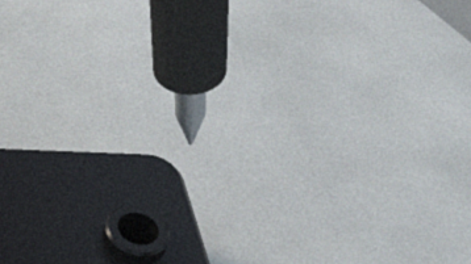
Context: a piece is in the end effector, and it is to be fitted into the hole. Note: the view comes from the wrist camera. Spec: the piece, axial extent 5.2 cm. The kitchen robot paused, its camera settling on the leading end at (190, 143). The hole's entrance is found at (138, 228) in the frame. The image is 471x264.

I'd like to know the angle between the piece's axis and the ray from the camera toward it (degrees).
40.6°
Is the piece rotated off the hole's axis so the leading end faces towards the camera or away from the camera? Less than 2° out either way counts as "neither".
Away
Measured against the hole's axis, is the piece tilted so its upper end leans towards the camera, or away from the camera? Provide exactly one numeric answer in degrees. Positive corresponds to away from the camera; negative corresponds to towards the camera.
-11.8
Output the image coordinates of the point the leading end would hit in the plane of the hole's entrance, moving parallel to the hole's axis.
(159, 226)
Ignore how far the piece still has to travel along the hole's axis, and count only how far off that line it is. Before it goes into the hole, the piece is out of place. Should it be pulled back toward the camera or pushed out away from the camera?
Pulled back
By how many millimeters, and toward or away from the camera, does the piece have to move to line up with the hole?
2.2 mm toward the camera.
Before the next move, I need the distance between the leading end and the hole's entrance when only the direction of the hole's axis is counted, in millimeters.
18.2 mm
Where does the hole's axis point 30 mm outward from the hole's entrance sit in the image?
(189, 83)
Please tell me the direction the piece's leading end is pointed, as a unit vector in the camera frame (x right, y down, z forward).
[0.01, 0.72, 0.70]
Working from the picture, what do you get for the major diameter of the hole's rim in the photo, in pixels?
43 px
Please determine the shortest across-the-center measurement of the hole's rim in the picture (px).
31 px
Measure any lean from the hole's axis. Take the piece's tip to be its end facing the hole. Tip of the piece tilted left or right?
Right
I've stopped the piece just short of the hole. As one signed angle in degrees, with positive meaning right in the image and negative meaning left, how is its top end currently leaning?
-13.7°
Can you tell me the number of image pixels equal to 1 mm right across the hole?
6.3
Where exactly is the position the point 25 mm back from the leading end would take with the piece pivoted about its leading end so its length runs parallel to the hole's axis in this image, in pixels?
(241, 6)
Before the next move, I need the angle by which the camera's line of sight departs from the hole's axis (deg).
44.7°
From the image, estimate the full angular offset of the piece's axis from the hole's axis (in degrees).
18.0°
